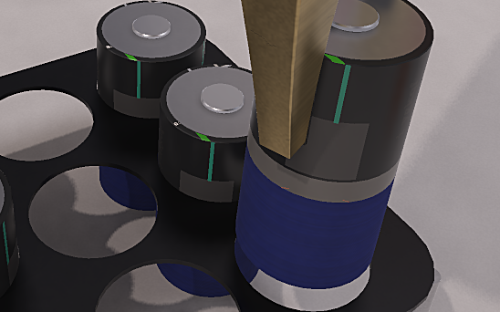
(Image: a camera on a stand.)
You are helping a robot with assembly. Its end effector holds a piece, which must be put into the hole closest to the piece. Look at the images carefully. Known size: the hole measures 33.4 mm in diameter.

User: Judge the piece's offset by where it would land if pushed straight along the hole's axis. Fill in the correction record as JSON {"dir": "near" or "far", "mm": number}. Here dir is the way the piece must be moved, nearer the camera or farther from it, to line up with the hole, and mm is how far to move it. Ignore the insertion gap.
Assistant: {"dir": "far", "mm": 1.0}
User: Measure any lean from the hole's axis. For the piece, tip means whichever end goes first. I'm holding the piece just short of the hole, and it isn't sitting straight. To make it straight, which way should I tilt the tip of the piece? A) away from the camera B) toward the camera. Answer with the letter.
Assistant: A
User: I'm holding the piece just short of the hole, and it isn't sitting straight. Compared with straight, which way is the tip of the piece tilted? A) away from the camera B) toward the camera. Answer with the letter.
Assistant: B
